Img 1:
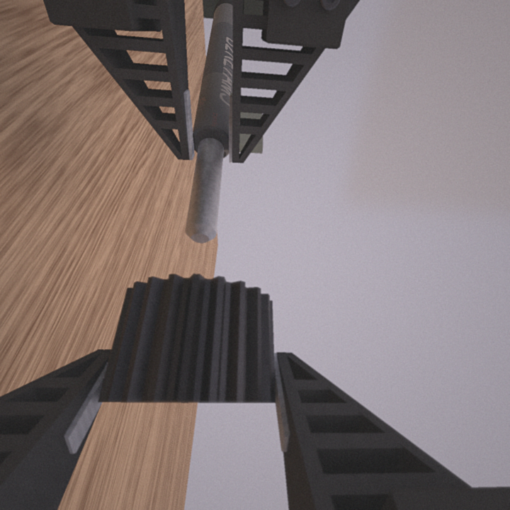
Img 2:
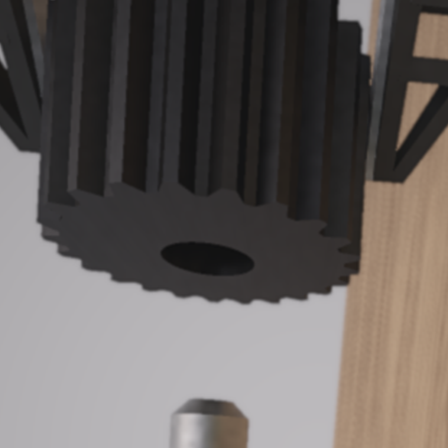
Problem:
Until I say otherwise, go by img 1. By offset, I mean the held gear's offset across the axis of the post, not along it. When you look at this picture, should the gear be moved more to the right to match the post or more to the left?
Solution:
left
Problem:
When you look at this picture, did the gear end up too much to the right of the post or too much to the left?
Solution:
right
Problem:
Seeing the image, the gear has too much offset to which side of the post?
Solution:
The right
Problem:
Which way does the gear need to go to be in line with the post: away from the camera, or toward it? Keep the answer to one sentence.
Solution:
It needs to go toward the camera.
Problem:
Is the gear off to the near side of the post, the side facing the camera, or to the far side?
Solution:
far
